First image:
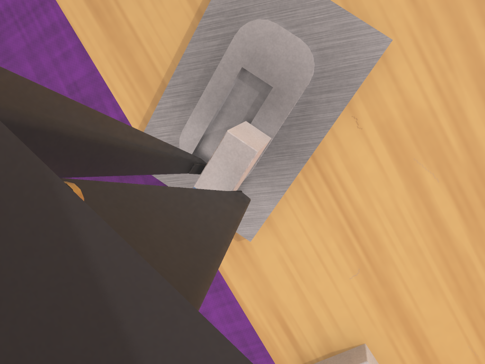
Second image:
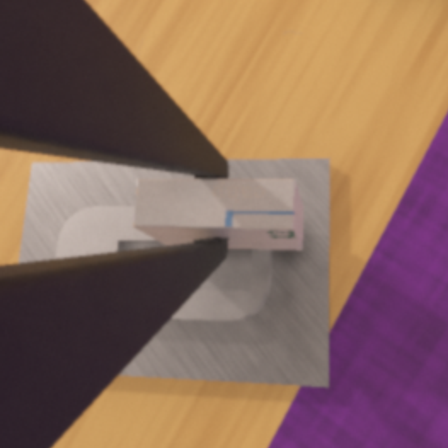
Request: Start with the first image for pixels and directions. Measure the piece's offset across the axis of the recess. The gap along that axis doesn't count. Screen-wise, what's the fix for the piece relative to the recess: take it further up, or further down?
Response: Take it further up on the screen.
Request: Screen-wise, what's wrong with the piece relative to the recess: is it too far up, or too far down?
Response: It's too far down on the screen.
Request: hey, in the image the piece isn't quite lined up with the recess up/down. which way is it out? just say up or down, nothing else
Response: down
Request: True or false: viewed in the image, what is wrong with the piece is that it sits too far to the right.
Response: True
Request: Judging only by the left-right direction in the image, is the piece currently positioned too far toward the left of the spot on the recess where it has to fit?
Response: No
